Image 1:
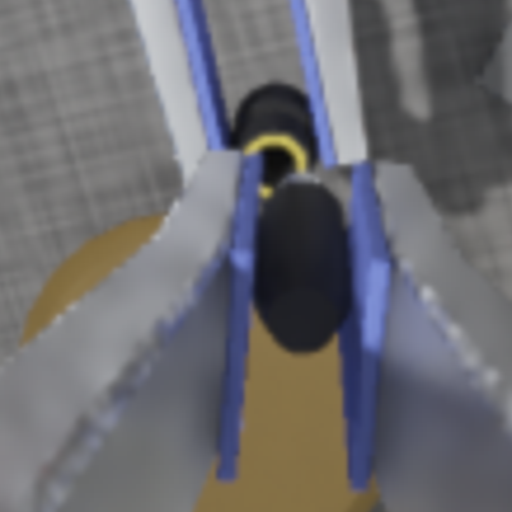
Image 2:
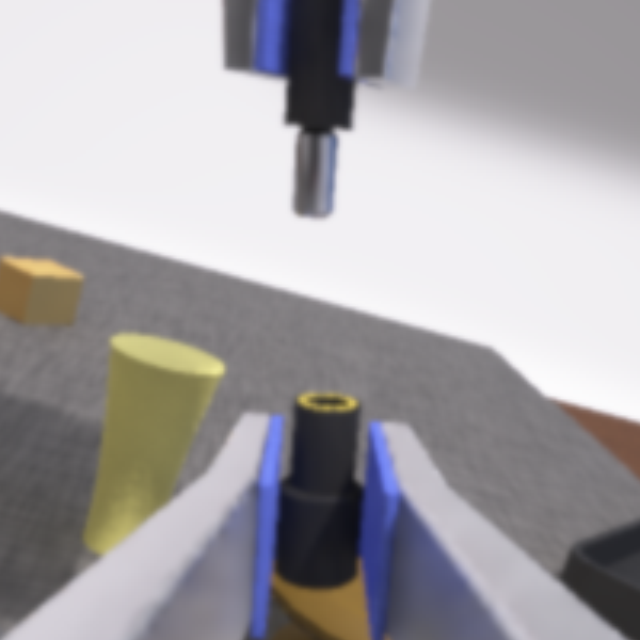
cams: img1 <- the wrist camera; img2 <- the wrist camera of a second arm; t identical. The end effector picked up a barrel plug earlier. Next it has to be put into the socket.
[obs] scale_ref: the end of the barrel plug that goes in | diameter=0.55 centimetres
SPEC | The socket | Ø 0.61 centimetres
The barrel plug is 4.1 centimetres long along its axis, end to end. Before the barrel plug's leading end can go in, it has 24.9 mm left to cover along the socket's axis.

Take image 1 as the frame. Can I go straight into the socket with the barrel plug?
No. Shift the barrel plug 3.3 mm left and 2.8 mm down in the image. Then slide it straight in.
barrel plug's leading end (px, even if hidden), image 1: (301, 194)
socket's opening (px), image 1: (274, 166)
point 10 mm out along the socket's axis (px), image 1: (273, 185)
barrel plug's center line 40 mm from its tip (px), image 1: (302, 318)
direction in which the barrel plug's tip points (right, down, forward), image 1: [-0.01, -0.22, 0.97]
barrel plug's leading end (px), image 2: (311, 217)
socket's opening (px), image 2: (327, 401)
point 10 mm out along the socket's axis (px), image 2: (332, 330)
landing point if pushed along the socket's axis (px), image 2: (299, 403)
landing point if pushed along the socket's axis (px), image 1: (300, 144)
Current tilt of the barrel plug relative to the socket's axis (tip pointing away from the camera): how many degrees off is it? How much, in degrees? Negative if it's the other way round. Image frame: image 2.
0
